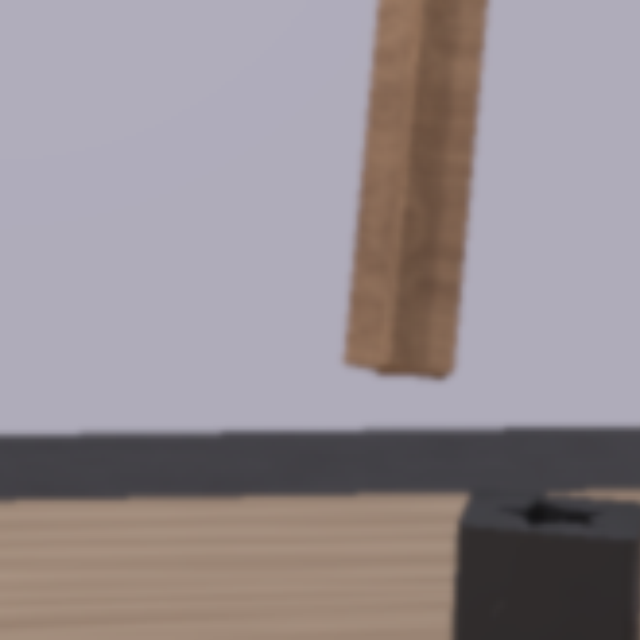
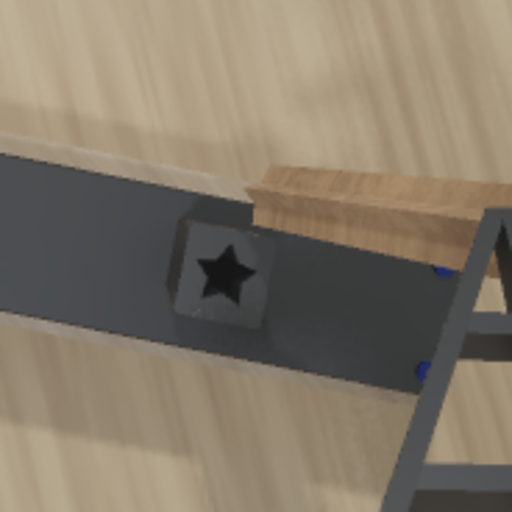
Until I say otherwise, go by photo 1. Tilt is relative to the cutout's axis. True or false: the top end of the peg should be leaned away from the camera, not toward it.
False
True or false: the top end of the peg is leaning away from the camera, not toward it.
True
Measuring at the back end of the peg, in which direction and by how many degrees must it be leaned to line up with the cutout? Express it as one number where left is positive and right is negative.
+2°
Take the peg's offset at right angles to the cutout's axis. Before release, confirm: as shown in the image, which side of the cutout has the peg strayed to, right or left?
Left
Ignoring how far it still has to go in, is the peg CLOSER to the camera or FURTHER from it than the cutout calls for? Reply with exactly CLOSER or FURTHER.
FURTHER
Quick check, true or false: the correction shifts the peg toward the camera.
True
